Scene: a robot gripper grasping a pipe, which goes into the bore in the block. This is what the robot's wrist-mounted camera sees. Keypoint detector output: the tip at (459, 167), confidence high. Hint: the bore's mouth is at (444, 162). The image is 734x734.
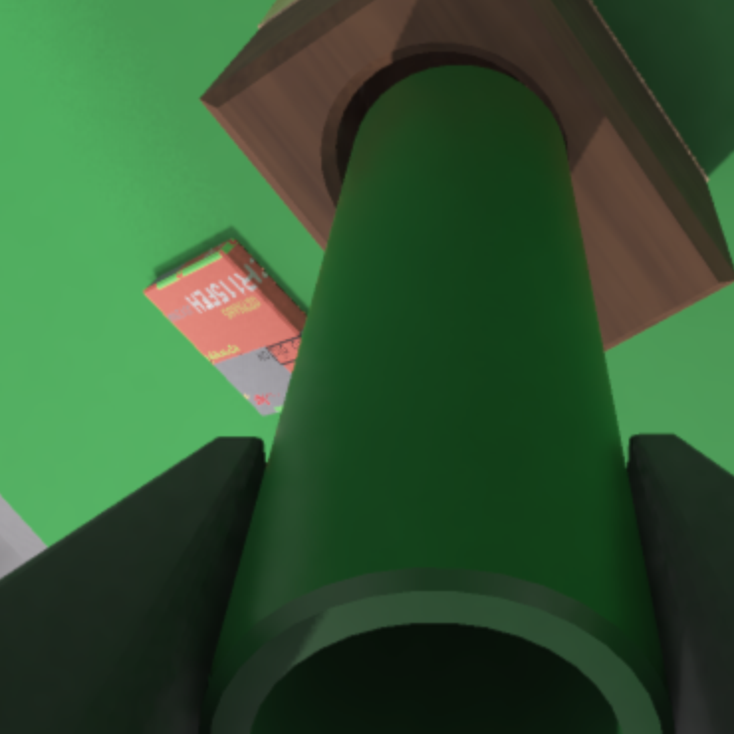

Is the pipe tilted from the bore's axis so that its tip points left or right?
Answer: left
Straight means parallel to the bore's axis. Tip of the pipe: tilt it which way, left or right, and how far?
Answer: 3° to the right
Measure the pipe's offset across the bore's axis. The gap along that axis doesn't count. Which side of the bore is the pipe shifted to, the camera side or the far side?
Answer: The camera side, 1 mm.
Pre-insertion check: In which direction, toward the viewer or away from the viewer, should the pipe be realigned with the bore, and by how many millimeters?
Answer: Away from the viewer, 1 mm
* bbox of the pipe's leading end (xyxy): [352, 65, 566, 262]
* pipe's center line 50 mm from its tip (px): (448, 460)
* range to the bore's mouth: 12.2 cm
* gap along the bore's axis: 2 mm
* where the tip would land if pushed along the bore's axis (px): (461, 159)
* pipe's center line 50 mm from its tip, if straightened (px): (405, 457)
